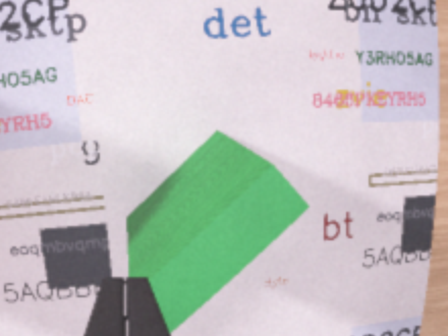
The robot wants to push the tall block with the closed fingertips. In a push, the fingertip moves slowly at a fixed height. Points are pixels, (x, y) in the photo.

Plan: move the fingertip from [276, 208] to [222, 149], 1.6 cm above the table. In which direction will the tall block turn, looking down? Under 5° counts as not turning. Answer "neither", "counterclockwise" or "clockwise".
counterclockwise
